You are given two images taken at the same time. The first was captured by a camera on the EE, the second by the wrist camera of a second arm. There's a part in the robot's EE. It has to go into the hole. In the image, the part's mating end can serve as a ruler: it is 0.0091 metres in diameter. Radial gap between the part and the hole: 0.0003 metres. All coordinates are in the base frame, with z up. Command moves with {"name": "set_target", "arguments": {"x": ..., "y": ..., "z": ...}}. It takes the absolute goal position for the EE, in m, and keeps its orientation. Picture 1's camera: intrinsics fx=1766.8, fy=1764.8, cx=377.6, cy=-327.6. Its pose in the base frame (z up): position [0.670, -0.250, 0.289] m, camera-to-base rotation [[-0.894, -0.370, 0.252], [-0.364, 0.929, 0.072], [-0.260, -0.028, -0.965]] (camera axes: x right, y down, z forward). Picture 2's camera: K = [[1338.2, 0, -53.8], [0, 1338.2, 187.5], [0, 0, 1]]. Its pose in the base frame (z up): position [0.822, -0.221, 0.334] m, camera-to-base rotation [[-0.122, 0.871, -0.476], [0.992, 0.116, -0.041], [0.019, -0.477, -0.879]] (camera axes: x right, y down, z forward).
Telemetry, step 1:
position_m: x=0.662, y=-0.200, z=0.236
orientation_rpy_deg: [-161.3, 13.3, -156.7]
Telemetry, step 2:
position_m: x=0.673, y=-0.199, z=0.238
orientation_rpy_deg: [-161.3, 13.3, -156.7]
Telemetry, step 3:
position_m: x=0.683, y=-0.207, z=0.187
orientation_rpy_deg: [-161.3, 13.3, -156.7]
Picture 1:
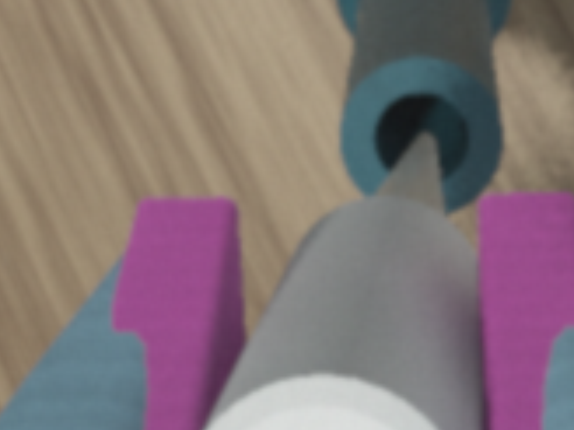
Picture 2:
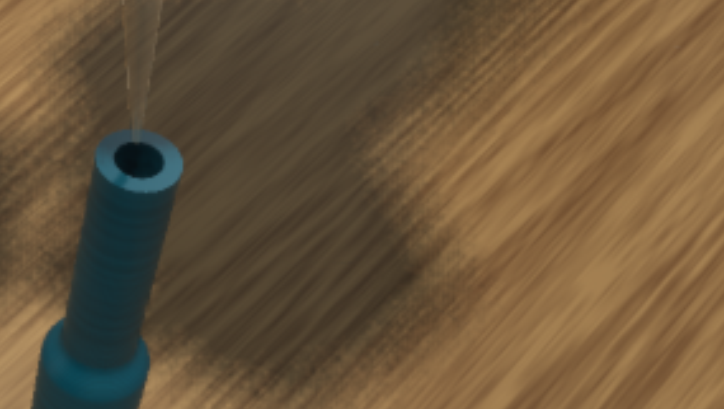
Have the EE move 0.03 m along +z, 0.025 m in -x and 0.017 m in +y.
{"name": "set_target", "arguments": {"x": 0.658, "y": -0.190, "z": 0.217}}

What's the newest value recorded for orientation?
[-161.3, 13.3, -156.7]
